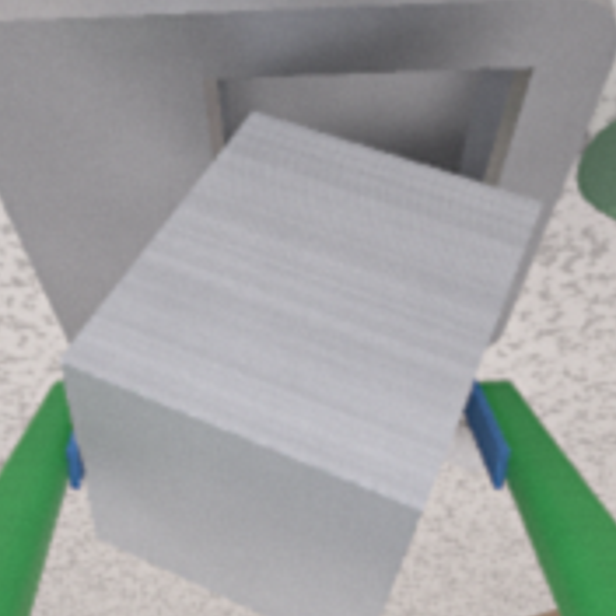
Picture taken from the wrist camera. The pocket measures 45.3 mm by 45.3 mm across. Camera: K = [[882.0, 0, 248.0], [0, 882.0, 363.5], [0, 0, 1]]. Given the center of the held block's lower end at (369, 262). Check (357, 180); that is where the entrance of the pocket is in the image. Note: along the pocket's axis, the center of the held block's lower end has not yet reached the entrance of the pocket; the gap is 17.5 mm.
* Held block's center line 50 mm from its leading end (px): (239, 504)
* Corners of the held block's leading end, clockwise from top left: (253, 110), (542, 201), (467, 391), (243, 307)
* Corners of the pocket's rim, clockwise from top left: (216, 88), (517, 77), (467, 252), (235, 259)
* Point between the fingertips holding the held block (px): (282, 393)
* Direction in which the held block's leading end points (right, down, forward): [0.42, -0.70, 0.58]
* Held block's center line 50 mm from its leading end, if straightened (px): (392, 564)
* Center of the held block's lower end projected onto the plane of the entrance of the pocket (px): (363, 179)

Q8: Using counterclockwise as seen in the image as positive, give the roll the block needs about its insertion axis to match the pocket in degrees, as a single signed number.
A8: 3

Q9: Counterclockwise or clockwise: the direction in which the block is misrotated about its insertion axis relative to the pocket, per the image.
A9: clockwise

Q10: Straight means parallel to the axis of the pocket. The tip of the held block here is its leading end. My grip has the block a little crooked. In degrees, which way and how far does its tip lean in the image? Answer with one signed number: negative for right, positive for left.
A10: -23°

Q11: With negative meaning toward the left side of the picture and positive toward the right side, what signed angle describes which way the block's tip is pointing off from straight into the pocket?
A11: +23°

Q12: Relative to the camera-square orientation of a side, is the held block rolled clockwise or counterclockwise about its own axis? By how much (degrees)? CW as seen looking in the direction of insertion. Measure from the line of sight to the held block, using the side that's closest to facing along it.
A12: Counterclockwise, 12 deg

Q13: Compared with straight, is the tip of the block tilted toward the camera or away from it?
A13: The tip is tilted 15° away from the camera.
